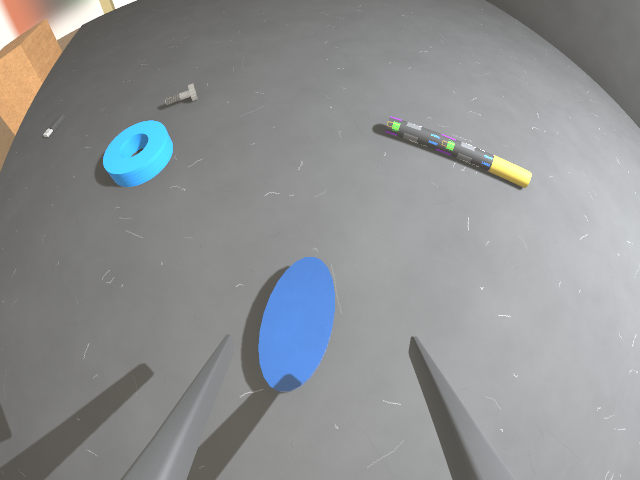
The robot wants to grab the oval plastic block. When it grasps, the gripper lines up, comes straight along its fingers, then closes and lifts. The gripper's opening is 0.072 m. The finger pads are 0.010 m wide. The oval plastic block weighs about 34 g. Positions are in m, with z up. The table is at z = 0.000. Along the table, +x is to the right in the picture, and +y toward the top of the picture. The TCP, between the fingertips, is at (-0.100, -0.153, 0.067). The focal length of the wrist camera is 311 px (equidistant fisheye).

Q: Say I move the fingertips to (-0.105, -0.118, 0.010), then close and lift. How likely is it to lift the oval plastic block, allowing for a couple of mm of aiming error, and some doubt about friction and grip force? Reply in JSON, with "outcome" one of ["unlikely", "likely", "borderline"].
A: {"outcome": "likely"}

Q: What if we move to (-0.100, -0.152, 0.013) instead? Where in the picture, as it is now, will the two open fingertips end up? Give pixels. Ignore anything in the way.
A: (258, 356) and (384, 357)

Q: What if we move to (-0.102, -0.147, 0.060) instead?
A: (234, 332) and (400, 334)
